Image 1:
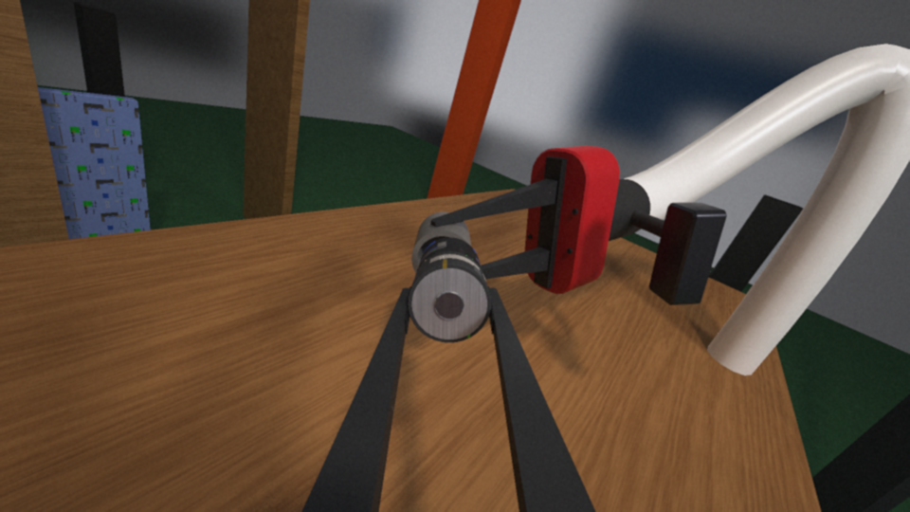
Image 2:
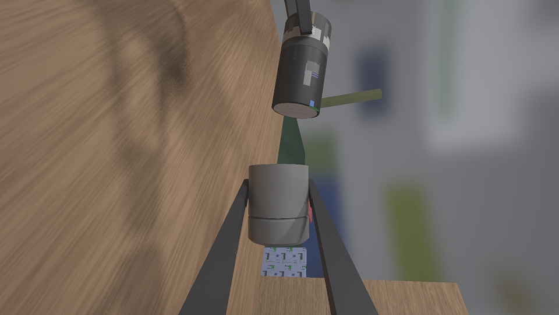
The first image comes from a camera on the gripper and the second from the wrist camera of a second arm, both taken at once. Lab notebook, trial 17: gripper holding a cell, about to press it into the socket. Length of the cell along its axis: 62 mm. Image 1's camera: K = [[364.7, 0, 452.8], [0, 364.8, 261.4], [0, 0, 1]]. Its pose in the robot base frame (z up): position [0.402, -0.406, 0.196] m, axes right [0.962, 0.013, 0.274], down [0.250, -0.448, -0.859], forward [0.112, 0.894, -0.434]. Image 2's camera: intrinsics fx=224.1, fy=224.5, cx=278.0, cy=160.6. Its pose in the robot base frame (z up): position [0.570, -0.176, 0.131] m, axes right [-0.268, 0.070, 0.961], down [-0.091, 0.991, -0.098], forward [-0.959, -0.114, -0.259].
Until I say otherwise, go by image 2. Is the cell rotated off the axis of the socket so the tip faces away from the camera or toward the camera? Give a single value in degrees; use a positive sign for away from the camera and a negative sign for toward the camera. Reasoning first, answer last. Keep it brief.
Tip at [295, 111]
50 mm back along its center line: [305, 42]
If it were straight, that would be at [294, 42]
The difference has a component of 0.3 px away from the camera
At about 0.89 px/mm, that's 0.3 / 0.89 = 0.3 mm
Its rear end leans asin(0.3 / 50) = 0° that way
So: 0
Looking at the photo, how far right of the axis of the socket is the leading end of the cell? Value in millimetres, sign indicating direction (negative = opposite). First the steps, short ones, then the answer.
Tip at [295, 111], socket at [278, 166]
Gap along the axis ≈ 37.2 mm
Pushed straight in, it lands at [295, 165]
Its miss has a component of 17.1 px right
Scale that way ≈ 1.47 px/mm
Offset = 17.1 / 1.47 = 11.6 mm
So: 11.6
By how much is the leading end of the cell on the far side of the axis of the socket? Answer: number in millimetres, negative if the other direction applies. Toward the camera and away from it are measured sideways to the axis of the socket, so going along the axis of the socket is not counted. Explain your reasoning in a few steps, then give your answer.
Image 2: tip at [295, 111], socket at [278, 166]
Image 1: tip at [449, 266], socket at [442, 260]
Let g be the gap along the axis, d the offset away from image 2's camera, and s the offset to the right in image 2
s ≈ 11.6 mm
In image 2 it looks 37.5 mm out along the axis: 1.0 g - 0.07 d = 37.5
In image 1 it looks 4.4 mm across the axis (right is positive): -1.0 d - 0.02 s = 4.4
Solving: g = 37.2 mm, d = -4.6 mm
So: -4.6
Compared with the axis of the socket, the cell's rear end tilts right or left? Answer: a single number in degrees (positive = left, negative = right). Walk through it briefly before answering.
Tip at [295, 111]
50 mm back along its center line: [305, 42]
If it were straight, that would be at [294, 42]
The difference has a component of 11.1 px right
At about 1.42 px/mm, that's 11.1 / 1.42 = 7.8 mm
Its rear end leans asin(7.8 / 50) = 9° that way, so its tip points left
So: -9
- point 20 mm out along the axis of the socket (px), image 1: [441, 272]
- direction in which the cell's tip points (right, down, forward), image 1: [-0.01, -0.23, 0.97]
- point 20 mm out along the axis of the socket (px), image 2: [278, 137]
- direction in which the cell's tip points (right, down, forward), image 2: [-0.16, 0.98, -0.09]
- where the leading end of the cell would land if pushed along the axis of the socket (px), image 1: [449, 243]
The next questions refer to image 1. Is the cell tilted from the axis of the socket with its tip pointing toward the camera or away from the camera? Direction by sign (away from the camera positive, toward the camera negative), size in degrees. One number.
9
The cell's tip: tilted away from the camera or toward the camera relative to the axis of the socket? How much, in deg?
away, 9 degrees
